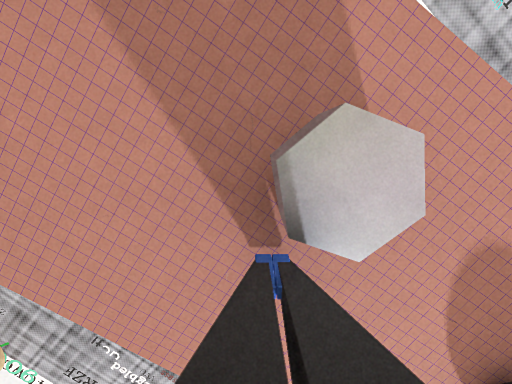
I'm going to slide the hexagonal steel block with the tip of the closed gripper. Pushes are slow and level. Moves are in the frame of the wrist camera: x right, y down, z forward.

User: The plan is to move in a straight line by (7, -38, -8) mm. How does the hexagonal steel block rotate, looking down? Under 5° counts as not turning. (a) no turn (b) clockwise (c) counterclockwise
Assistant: b
